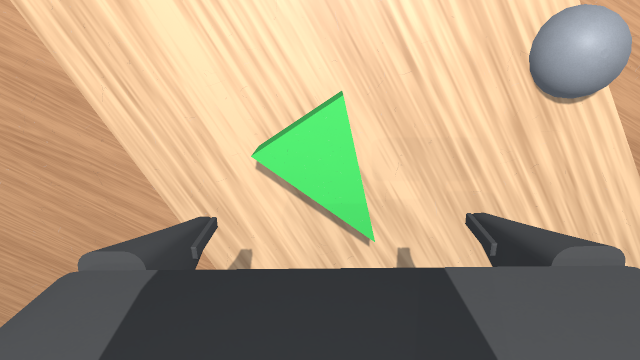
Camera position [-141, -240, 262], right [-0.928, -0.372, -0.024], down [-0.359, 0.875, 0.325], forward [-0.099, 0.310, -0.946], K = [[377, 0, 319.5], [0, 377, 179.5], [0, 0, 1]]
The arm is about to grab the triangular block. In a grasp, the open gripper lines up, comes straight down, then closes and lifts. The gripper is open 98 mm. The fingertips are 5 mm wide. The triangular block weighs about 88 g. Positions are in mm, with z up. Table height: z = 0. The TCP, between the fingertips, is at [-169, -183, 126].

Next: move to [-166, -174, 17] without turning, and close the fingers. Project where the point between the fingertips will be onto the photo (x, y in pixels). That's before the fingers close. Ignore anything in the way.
[327, 160]

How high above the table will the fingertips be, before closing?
17 mm

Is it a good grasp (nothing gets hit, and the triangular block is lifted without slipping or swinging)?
Yes

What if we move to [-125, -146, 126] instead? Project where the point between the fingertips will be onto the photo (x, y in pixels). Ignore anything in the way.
[208, 257]

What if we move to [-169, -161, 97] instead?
[321, 232]

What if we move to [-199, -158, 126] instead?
[384, 294]

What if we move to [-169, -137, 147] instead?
[295, 344]

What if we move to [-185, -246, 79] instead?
[422, 75]

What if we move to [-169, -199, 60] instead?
[348, 143]

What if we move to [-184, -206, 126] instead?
[401, 181]
